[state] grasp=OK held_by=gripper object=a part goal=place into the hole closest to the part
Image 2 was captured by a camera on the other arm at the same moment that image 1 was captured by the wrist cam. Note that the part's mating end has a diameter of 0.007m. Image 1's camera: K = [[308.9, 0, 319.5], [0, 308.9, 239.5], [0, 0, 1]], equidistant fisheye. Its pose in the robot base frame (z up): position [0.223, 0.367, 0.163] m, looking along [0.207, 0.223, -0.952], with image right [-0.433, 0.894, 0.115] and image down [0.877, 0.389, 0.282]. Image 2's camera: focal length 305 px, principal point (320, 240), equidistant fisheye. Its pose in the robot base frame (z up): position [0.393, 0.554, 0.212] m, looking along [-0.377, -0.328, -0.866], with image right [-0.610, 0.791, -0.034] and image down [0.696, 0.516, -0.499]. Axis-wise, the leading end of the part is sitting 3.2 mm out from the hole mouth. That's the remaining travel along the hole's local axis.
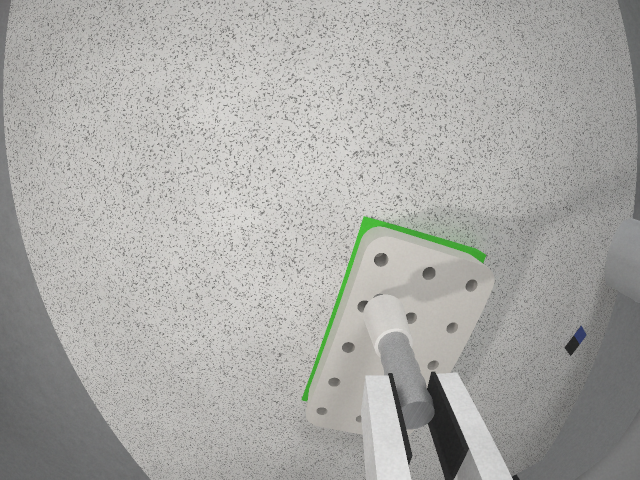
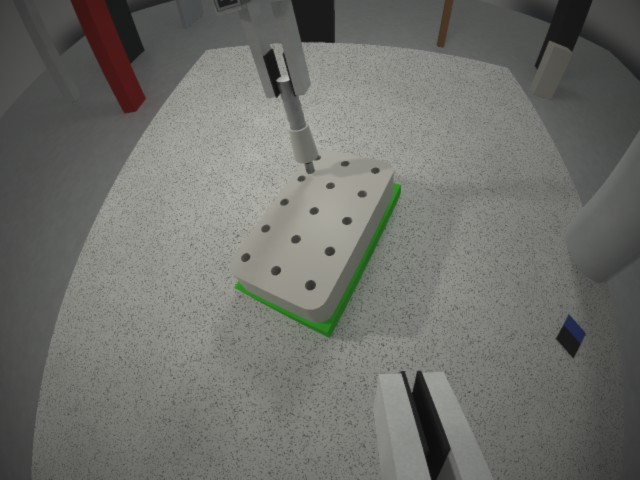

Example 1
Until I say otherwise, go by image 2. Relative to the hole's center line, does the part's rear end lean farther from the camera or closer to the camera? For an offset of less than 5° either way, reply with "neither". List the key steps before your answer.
If it were straight, the part would be seen about 49° from end-on
It's seen about 51° from end-on
Its rear end leans 51 - 49 = 2° farther from the camera, so its leading end points closer to the camera
=> neither

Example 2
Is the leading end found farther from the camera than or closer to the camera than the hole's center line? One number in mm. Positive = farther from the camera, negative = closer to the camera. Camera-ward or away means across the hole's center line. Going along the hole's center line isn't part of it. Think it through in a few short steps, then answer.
Image 2: leading end at (310, 171), hole at (301, 178)
Image 1: leading end at (379, 299), hole at (364, 306)
Let g be the gap along the axis, d the offset away from image 2's camera, and s the offset to the right in image 2
s ≈ 8.8 mm
In image 2 it looks 3.4 mm out along the axis: 0.74 g + 0.67 d - 0.02 s = 3.4
In image 1 it looks -1.9 mm out along the axis: 0.45 g - 0.87 d - 0.2 s = -1.9
Solving: g = 3.2 mm, d = 1.8 mm
=> 1.8

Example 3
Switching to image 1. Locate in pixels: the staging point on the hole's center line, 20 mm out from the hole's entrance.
(367, 325)

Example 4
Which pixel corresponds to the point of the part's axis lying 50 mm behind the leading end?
(396, 353)

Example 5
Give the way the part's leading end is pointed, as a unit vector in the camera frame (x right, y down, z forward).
[0.05, -0.21, 0.98]

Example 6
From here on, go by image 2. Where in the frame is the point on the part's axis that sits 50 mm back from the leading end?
(296, 119)

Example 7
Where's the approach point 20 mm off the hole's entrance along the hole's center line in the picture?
(295, 160)

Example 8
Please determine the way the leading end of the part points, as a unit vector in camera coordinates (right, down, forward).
[0.18, 0.58, 0.79]

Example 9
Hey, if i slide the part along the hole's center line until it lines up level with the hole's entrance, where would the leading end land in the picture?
(311, 174)

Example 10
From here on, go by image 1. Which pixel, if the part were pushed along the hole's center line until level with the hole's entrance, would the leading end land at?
(378, 297)
